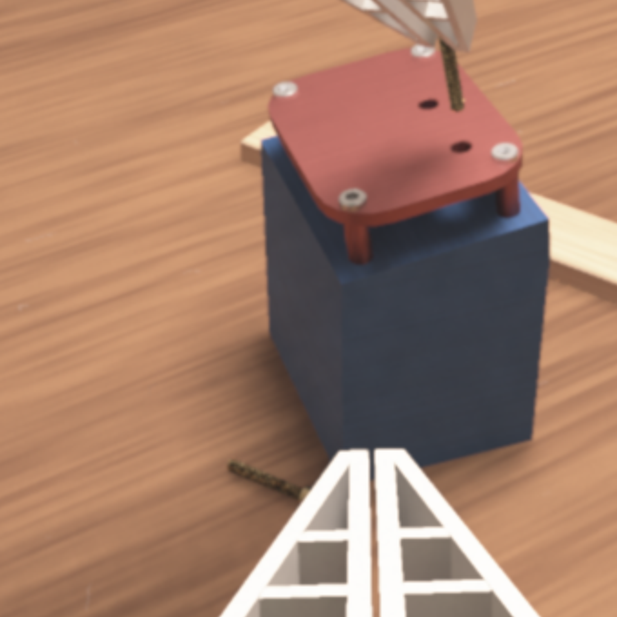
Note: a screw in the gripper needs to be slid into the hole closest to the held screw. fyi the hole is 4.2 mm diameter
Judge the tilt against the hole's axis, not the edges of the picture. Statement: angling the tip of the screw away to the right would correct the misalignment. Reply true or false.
false
